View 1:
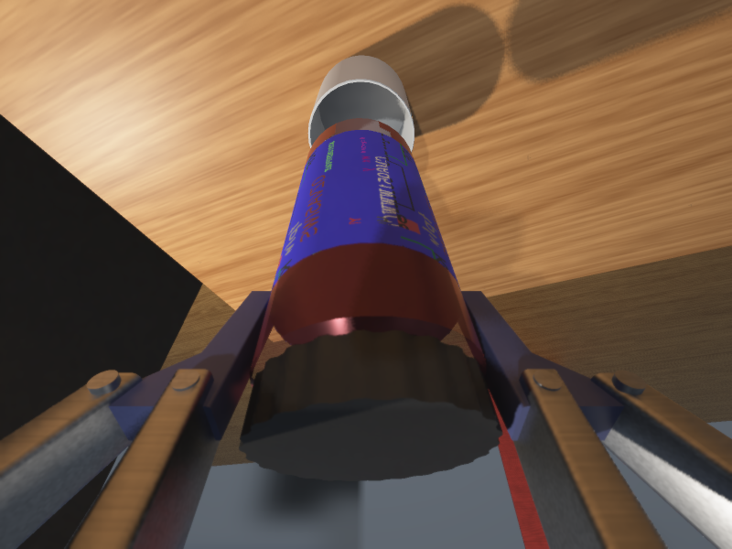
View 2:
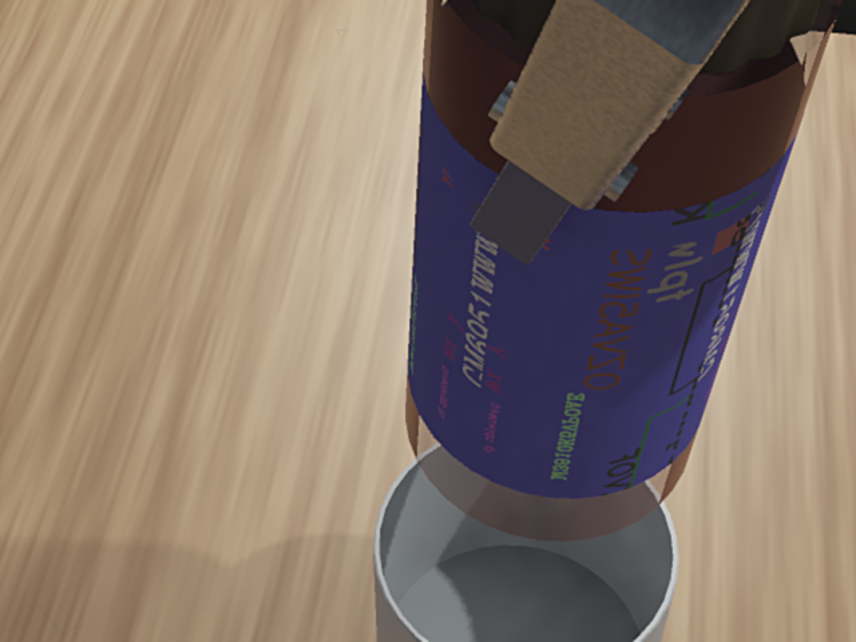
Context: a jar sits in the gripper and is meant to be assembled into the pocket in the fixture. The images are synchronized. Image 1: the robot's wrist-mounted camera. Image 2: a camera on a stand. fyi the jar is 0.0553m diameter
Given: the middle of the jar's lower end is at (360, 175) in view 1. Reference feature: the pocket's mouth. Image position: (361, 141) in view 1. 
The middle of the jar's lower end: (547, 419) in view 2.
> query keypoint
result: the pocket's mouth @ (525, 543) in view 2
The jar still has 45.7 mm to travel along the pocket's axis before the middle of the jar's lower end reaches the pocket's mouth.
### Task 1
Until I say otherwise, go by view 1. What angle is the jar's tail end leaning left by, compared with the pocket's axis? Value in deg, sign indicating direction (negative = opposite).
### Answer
-2

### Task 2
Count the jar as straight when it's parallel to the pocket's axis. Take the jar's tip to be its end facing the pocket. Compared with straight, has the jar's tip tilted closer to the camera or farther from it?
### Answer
Farther from the camera.

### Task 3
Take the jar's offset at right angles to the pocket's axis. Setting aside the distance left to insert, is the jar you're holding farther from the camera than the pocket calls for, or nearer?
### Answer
Nearer

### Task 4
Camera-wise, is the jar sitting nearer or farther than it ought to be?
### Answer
nearer
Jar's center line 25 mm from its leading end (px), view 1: (361, 200)
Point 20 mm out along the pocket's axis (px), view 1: (361, 155)
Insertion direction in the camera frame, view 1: [0.00, -0.74, 0.67]
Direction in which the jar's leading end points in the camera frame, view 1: [-0.03, -0.70, 0.71]
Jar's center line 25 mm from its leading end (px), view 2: (562, 342)
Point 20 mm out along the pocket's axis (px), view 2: (531, 491)
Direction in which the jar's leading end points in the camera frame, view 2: [-0.04, 0.61, 0.79]
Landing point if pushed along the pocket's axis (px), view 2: (533, 547)
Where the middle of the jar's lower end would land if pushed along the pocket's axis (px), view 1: (361, 137)

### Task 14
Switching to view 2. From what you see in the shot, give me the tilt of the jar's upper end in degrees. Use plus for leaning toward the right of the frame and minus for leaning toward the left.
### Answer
2°
